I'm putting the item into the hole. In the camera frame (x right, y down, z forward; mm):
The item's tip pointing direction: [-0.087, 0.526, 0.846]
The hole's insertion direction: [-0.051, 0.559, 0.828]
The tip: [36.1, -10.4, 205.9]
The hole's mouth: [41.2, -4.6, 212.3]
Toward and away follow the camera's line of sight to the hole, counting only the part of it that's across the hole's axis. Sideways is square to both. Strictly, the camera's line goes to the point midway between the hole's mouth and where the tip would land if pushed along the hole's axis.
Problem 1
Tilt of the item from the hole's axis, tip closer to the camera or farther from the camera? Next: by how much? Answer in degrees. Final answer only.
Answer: Farther, 1°
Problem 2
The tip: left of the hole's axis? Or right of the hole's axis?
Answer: Left
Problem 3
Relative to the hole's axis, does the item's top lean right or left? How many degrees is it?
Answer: Right, 3°
